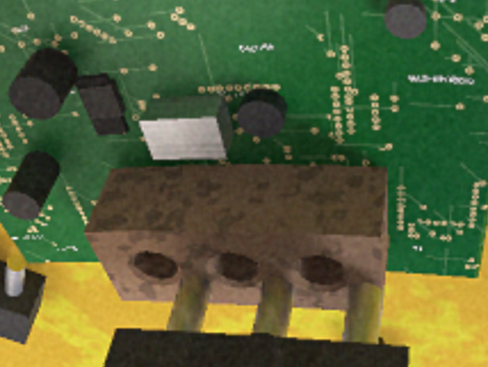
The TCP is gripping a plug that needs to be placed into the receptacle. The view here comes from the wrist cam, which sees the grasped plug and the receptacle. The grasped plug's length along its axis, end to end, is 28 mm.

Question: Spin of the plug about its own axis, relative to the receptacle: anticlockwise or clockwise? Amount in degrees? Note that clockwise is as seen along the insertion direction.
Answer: 0°
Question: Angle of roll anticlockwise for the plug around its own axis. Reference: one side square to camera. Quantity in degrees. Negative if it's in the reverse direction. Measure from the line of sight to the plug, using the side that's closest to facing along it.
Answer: 15
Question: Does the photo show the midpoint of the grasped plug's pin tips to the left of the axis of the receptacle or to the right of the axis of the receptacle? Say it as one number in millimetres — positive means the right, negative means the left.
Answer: 6.5
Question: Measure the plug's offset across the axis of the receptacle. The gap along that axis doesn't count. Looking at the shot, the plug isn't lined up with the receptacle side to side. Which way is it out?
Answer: Right
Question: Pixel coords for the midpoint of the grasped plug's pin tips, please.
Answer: (278,288)
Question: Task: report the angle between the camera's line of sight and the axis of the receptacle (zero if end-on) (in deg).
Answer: 54
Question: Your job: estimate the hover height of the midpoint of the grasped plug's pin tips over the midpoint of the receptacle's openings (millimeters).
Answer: 1.2
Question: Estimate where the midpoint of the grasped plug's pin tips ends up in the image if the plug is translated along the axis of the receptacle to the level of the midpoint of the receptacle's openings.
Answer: (280,281)
